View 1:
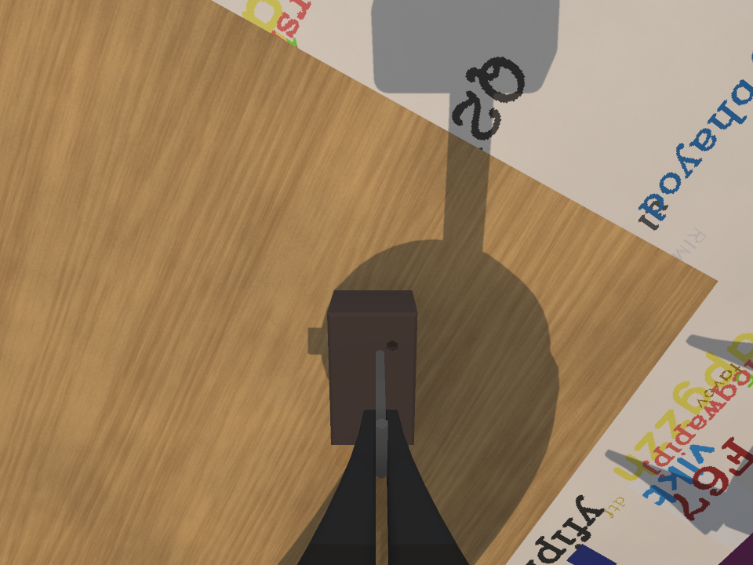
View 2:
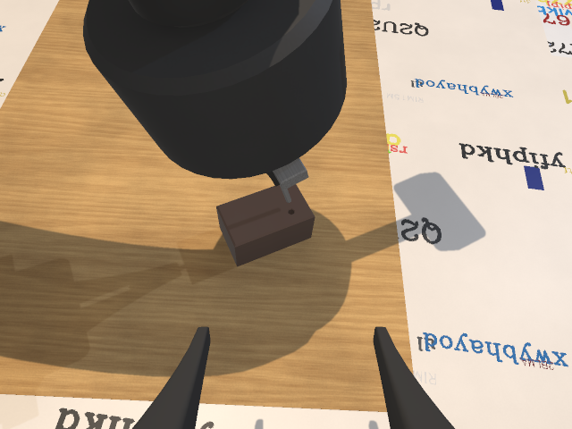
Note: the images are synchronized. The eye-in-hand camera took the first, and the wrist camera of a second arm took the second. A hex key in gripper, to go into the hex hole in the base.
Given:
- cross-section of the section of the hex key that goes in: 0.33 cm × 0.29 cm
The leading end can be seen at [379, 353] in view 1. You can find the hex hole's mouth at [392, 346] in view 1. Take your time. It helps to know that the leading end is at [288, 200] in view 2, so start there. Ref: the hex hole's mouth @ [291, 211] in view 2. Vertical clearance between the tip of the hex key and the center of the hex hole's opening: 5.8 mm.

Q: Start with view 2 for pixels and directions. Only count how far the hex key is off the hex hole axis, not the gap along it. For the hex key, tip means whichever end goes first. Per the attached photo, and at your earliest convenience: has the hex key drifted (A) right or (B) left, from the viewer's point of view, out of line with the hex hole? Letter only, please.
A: B
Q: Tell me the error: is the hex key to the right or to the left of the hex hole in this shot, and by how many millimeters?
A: To the left, 2 millimeters
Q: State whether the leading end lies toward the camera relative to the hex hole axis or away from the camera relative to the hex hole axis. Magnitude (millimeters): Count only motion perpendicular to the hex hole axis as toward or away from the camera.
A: away, 4 mm
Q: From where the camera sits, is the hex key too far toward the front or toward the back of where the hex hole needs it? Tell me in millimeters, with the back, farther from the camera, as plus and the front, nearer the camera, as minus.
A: +4 mm
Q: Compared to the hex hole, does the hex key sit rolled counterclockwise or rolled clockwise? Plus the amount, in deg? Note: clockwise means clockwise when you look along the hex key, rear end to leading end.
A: 0 degrees
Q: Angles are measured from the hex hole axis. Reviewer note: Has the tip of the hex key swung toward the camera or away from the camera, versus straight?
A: The tip has swung 8° away from the camera.
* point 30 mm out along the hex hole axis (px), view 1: [395, 388]
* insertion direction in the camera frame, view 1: [0.01, -0.29, 0.96]
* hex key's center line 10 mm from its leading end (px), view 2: [285, 193]
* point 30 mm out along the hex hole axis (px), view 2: [294, 182]
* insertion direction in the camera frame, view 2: [-0.05, 0.52, 0.85]
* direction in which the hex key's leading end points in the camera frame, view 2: [0.18, 0.42, 0.89]
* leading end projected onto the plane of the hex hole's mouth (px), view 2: [288, 206]
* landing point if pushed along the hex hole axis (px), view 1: [379, 346]
